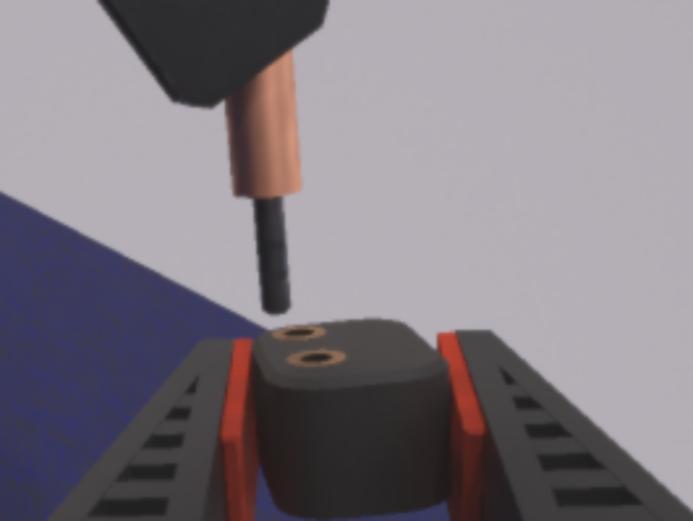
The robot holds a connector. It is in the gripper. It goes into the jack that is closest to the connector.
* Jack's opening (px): (316, 358)
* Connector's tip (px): (276, 312)
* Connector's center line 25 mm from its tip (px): (259, 91)
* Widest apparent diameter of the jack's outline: 34 px
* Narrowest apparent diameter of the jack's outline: 9 px
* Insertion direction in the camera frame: [0.08, 0.95, 0.29]
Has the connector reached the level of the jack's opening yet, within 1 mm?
No
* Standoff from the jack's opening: 5.7 mm
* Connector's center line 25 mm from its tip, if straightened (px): (262, 90)
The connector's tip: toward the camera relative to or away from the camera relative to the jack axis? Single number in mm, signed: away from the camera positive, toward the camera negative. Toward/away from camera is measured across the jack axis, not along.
0.5
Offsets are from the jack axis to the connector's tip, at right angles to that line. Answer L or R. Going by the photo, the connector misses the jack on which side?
L
